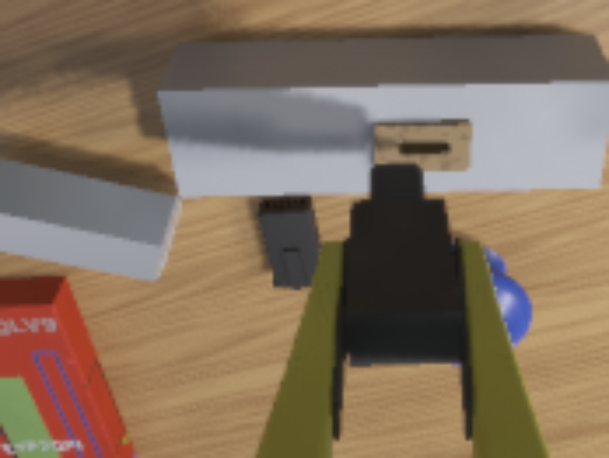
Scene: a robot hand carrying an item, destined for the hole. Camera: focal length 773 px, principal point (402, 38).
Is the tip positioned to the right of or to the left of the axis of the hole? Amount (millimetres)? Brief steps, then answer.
Tip at (395, 167), hole at (422, 148)
Gap along the axis ≈ 7.2 mm
Pushed straight in, it lands at (395, 148)
Its miss has a component of 27.6 px left
Scale that way ≈ 4.19 px/mm
Offset = 27.6 / 4.19 = 6.6 mm
Answer: Left, 6.6 mm
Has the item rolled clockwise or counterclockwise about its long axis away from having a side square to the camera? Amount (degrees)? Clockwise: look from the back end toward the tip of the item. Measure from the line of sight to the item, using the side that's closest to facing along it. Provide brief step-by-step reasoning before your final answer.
Across its tip, its midline runs from (372, 168) to (418, 167)
Square to the camera, that would run from (372, 169) to (418, 166)
So it's rolled about 2° clockwise
Answer: Clockwise, 2°
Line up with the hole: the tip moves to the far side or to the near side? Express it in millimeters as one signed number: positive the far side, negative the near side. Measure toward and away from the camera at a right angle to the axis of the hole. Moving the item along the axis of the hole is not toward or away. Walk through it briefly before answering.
Tip at (395, 167), hole at (422, 148)
Gap along the axis ≈ 7.2 mm
Pushed straight in, it lands at (395, 148)
Its miss has a component of 2.0 px to the near side
Scale that way ≈ 3.28 px/mm
Offset = 2.0 / 3.28 = 0.6 mm
Answer: 0.6
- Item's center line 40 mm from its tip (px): (402, 309)
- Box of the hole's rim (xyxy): [396, 142, 449, 155]
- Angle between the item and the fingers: 2°
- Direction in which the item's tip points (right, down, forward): [-0.04, -0.51, 0.86]
